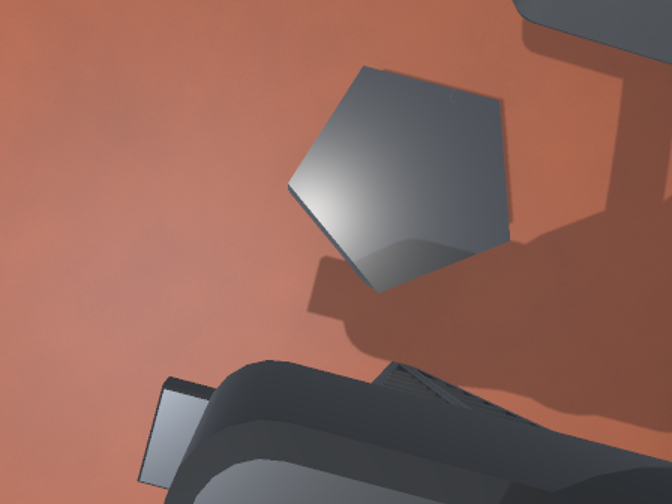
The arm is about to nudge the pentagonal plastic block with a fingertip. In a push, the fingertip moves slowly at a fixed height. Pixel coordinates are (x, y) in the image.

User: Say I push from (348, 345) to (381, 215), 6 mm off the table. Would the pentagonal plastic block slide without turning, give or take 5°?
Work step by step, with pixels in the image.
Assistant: In the image, it goes mostly up.
The center of mass is at (397, 180). Projected to the push's height, it's at (391, 183).
The push's line passes through the center of mass.
Pushing up, through the center of mass, slides it with almost no turn.
Answer: Yes.
